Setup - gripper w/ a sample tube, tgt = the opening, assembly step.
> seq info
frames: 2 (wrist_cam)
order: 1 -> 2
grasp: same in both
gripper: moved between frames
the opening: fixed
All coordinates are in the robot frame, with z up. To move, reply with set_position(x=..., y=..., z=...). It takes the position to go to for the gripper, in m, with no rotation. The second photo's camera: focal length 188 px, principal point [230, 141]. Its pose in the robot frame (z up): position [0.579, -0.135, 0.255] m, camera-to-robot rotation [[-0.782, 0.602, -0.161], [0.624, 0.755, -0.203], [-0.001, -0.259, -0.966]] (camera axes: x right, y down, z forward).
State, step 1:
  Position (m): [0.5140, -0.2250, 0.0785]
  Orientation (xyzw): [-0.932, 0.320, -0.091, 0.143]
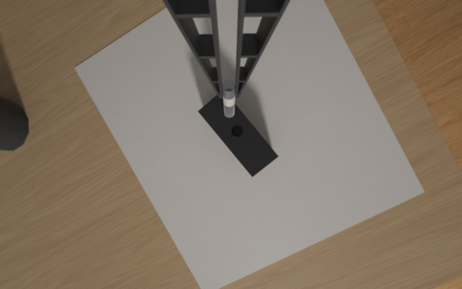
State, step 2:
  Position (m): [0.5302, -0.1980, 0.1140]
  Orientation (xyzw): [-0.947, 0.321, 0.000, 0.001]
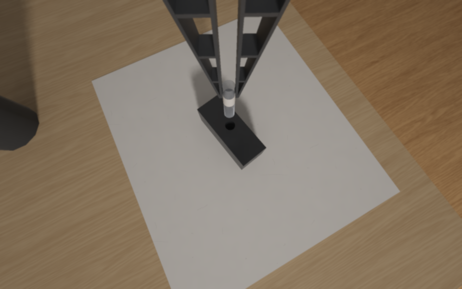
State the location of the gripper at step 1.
[0.5140, -0.2250, 0.0785]
